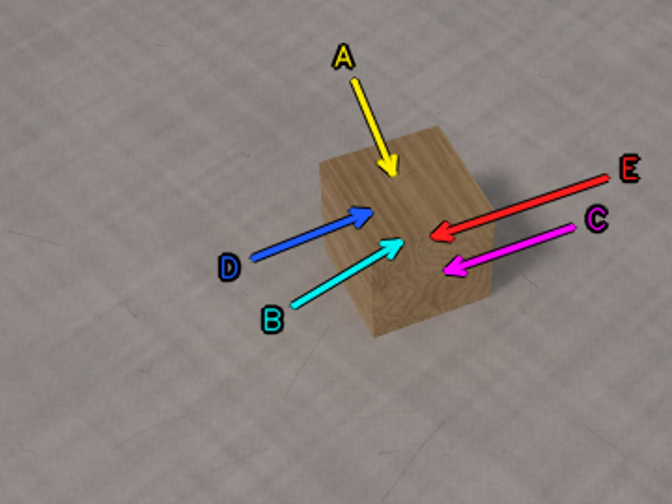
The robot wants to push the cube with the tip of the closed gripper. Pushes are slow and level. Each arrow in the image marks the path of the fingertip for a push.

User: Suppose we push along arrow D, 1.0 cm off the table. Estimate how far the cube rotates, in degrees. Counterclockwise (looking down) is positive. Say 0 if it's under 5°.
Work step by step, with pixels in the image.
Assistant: The push goes from [253, 258] to [368, 212].
In the image, it goes mostly right.
The center of mass is at [406, 230]. Projected to the push's height, it's at [406, 251].
The push's line passes above the center of mass.
Pushing right, above the center of mass, turns it clockwise.
Answer: -37
